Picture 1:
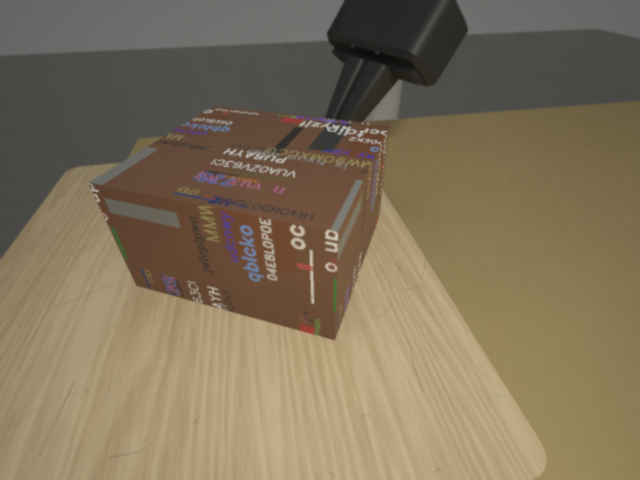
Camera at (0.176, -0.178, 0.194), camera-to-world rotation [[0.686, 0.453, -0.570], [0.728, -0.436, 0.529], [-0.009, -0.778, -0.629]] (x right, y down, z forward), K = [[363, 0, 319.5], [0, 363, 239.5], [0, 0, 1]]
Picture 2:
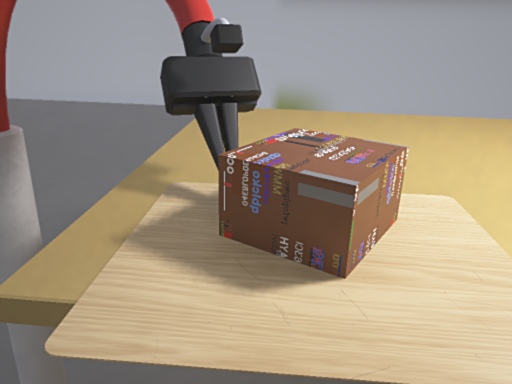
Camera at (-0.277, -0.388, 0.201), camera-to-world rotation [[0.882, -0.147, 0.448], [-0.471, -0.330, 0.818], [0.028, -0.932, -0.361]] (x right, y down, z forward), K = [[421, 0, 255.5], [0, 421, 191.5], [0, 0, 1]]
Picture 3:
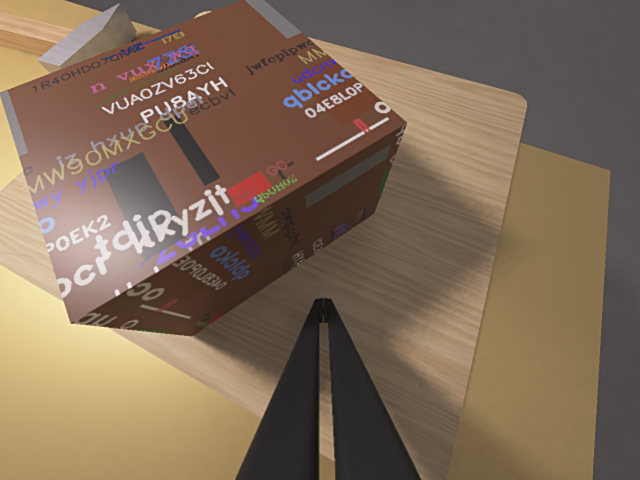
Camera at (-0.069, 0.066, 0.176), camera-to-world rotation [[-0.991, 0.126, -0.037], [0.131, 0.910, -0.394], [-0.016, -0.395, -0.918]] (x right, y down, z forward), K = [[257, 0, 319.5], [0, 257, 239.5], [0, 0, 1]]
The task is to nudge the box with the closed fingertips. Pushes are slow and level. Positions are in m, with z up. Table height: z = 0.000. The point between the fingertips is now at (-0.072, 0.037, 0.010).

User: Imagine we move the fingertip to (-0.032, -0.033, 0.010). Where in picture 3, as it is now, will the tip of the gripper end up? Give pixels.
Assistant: (255, 214)

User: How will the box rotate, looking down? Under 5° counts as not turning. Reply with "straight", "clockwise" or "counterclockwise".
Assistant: straight
